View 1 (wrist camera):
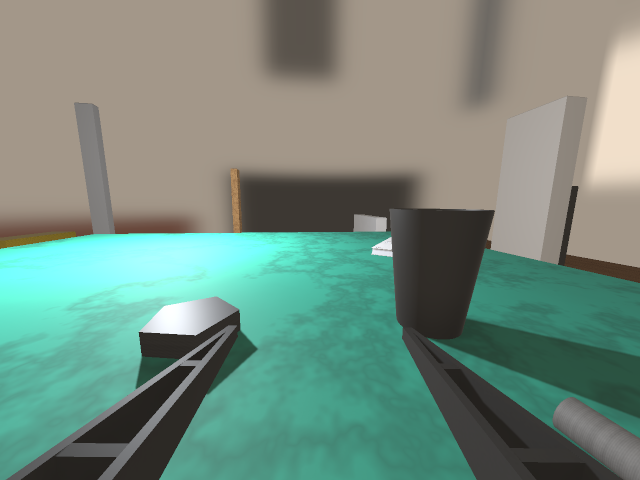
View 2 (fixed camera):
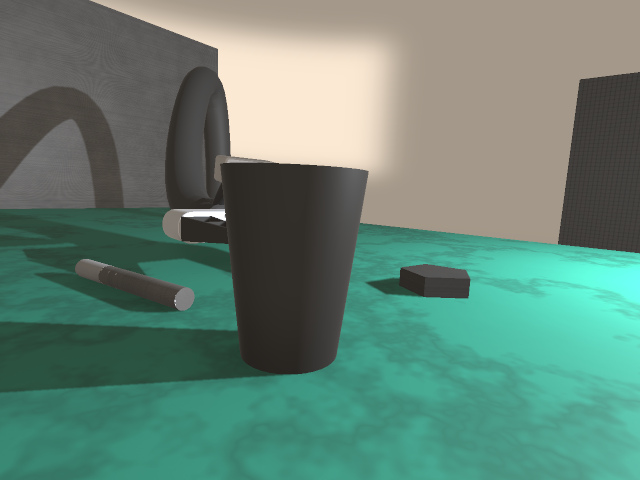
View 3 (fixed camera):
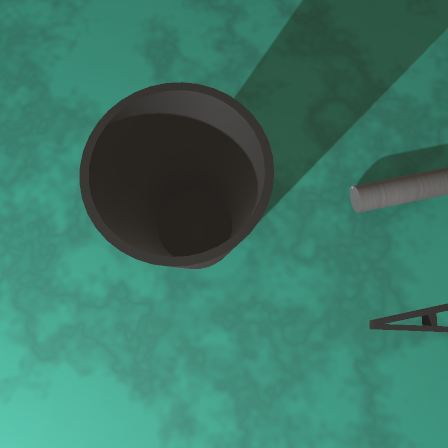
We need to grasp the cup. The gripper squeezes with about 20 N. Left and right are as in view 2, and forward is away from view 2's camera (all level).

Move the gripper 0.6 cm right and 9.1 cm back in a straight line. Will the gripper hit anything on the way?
Yes.
